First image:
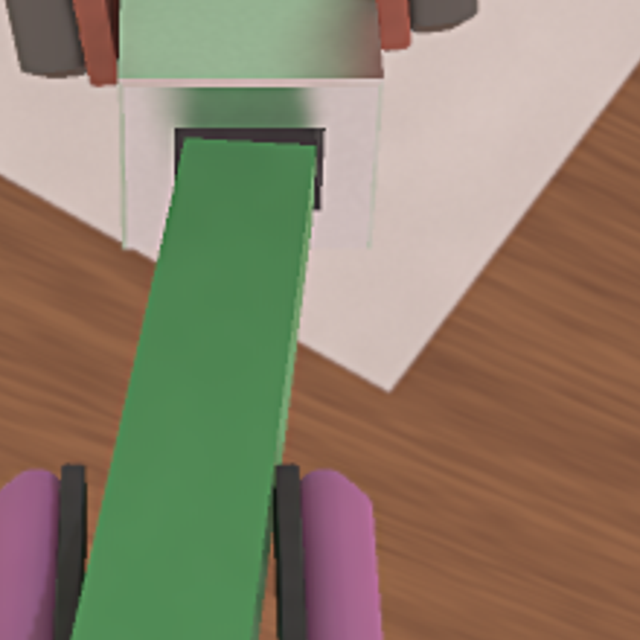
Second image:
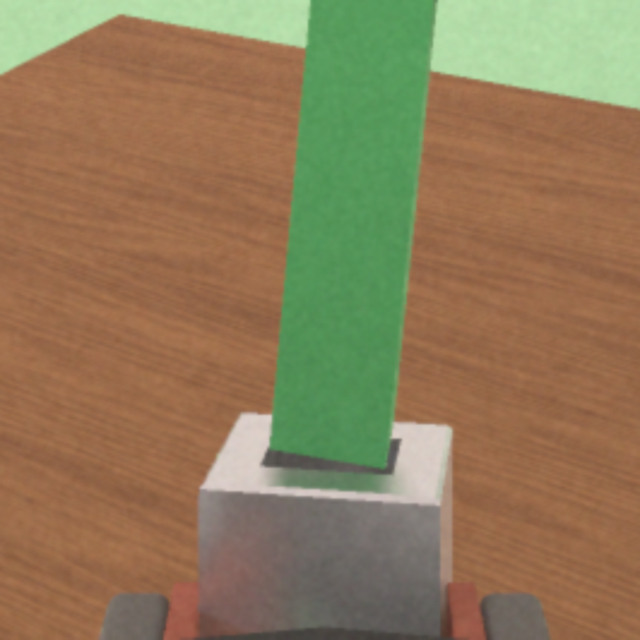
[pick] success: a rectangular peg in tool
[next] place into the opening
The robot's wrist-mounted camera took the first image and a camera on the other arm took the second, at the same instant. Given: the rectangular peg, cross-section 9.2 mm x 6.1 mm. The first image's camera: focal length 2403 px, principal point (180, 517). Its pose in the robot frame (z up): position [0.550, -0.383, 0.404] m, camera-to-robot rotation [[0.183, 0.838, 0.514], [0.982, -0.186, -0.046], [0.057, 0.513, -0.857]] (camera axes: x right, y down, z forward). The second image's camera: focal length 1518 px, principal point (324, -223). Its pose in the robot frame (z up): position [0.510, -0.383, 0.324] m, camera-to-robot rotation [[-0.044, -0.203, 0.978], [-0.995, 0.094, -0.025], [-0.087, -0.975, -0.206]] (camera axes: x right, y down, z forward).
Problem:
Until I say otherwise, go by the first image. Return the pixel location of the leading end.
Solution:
(249, 180)
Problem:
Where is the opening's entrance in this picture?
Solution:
(249, 170)
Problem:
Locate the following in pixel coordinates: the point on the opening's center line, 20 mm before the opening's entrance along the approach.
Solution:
(255, 361)
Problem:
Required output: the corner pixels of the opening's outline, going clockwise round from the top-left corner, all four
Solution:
(174, 128), (325, 128), (320, 210), (175, 210)
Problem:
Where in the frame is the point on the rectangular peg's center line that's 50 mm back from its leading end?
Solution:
(170, 628)
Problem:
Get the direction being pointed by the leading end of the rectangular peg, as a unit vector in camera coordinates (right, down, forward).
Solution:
[0.11, -0.59, 0.80]
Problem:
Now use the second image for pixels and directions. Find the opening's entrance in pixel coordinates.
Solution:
(332, 452)
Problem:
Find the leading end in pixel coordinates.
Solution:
(332, 437)
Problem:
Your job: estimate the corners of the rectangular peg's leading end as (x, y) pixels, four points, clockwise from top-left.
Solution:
(282, 408), (393, 426), (384, 468), (268, 448)
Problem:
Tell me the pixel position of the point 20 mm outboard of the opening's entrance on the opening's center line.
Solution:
(333, 199)
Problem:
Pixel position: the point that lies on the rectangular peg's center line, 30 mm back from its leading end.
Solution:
(367, 78)
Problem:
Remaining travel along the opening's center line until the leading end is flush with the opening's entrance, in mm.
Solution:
1.1 mm
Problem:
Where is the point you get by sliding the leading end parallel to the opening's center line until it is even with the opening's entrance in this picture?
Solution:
(332, 452)
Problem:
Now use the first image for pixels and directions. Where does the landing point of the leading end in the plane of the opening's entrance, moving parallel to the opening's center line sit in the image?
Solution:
(249, 170)
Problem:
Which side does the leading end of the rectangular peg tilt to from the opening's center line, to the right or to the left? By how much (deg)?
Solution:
right, 6°
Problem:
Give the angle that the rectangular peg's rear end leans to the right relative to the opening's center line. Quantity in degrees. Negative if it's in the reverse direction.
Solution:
-6
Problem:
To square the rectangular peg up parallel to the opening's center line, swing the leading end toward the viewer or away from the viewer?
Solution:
toward
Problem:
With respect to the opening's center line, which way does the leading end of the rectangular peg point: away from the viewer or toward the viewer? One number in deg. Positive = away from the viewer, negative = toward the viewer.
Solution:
10
